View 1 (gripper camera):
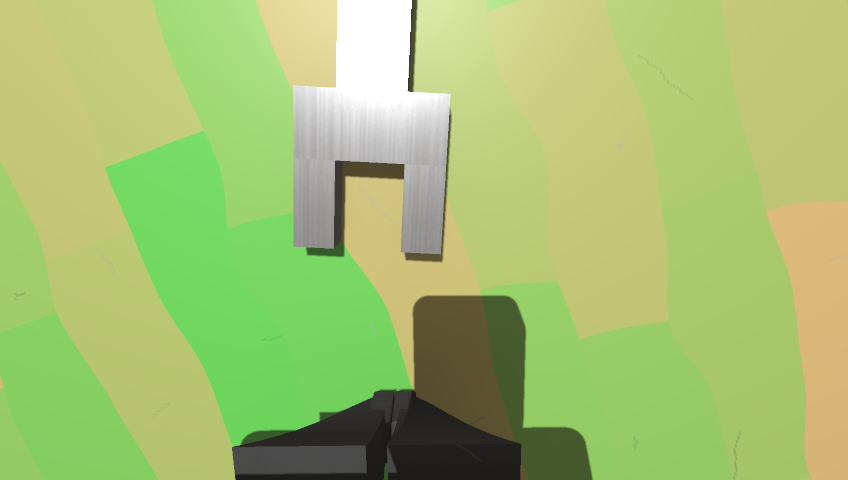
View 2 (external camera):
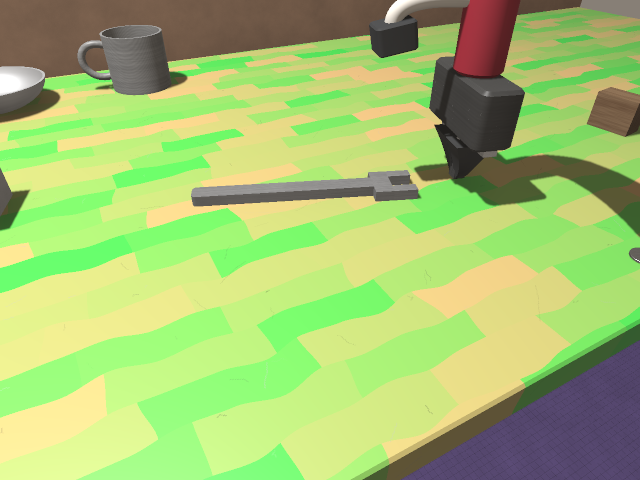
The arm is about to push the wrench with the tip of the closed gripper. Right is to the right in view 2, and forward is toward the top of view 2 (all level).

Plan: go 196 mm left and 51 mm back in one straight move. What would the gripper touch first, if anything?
The wrench
